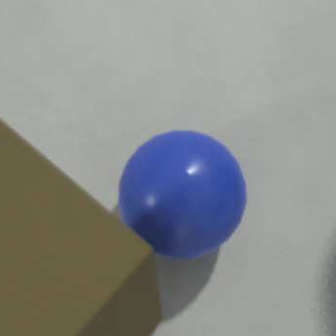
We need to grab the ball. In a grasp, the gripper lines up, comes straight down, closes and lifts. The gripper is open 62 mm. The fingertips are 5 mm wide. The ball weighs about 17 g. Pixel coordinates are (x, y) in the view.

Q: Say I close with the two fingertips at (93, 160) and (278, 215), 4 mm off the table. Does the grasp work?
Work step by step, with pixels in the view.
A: Way in: clear.
The fingers overlap it by 34 mm from their tips.
Width at the pads: 36 mm
Once gripped, the pads press on it about 20° from head-on.
Weight: about 17 g
Center of mass: (182, 194), 6 mm horizontally from the middle of where it's gripped
The pads can hold that.
Answer: Yes
